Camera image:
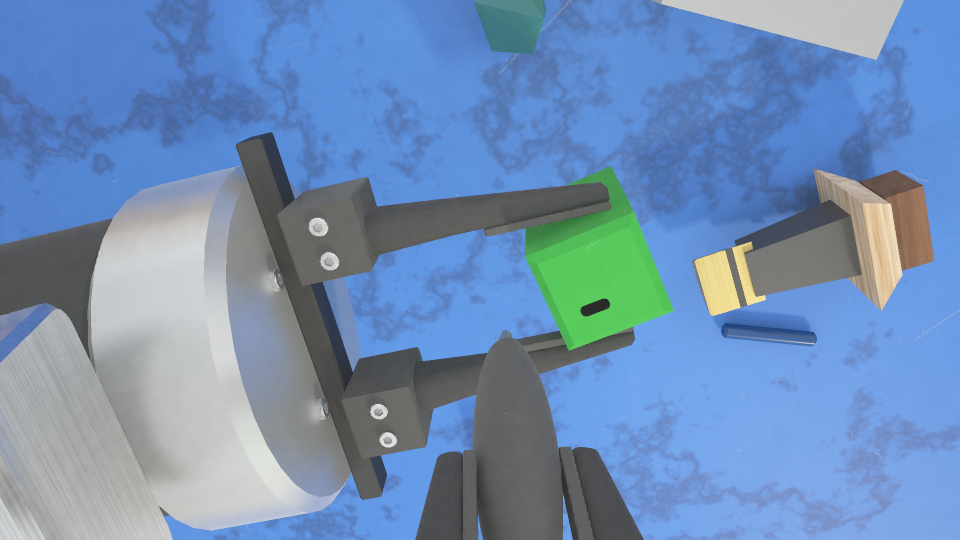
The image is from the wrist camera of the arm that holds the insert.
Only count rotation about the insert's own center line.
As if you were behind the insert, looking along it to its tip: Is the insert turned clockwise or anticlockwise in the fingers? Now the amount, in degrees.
clockwise, 25.2°
